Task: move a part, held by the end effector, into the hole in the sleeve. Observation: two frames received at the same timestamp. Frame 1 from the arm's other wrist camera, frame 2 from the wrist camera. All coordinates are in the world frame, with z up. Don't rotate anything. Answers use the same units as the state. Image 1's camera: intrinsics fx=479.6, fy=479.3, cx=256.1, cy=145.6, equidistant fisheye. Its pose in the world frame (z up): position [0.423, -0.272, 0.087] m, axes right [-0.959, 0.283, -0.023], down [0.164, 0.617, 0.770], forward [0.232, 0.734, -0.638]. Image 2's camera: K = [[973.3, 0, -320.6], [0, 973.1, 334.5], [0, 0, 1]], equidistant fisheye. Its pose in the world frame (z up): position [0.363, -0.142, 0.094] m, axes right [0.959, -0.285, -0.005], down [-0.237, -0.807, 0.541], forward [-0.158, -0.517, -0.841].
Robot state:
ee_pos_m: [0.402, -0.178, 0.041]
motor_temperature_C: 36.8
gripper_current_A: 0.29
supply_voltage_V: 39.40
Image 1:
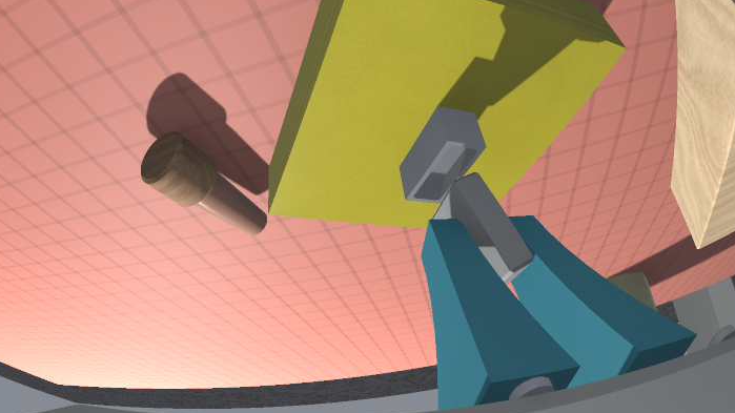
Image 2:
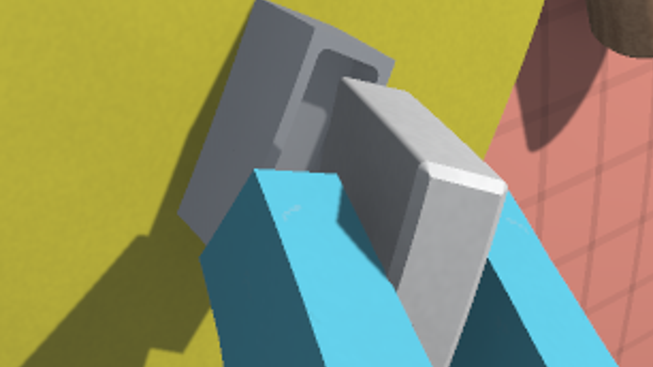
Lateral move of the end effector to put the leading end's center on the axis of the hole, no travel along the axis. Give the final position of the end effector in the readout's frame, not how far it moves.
[0.402, -0.178, 0.041]
